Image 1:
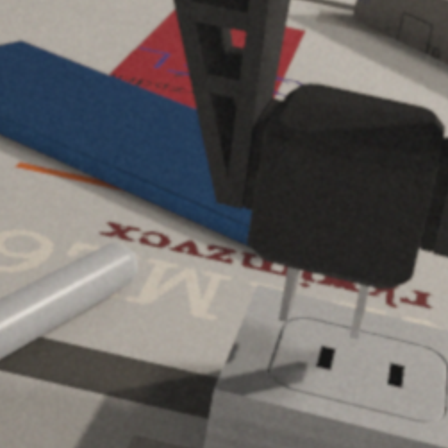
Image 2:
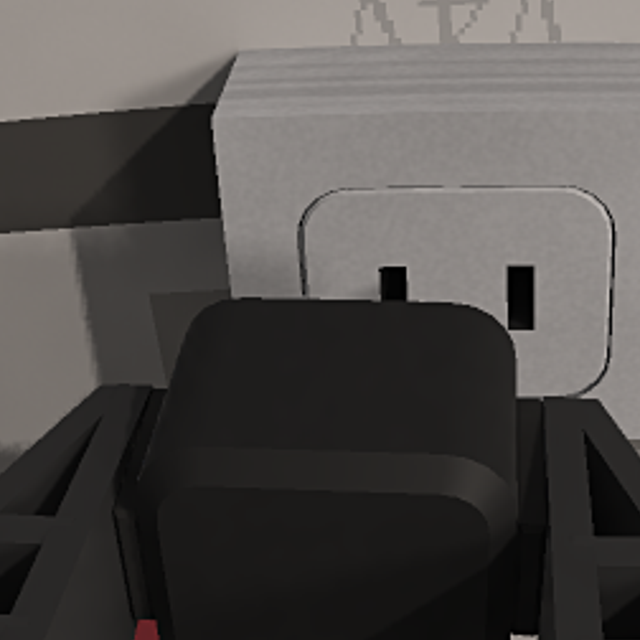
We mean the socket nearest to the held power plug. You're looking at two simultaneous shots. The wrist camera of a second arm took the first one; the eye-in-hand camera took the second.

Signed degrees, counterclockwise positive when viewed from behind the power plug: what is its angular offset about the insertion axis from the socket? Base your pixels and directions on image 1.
-2
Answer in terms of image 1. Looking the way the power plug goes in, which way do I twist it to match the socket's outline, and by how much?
Counterclockwise, 2°
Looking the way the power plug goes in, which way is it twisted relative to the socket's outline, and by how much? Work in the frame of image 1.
Clockwise, 2°
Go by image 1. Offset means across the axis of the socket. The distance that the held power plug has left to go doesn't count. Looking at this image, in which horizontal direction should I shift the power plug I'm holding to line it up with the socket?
To the right.
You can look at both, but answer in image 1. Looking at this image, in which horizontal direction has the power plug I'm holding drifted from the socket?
To the left.
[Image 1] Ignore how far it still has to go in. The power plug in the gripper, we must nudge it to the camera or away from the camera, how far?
To the camera, 1.0 mm.
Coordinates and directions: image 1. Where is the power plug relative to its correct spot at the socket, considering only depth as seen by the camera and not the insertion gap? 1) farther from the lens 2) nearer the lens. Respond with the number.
1
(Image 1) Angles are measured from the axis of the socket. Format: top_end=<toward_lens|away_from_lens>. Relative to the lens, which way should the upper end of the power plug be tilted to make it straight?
top_end=away_from_lens
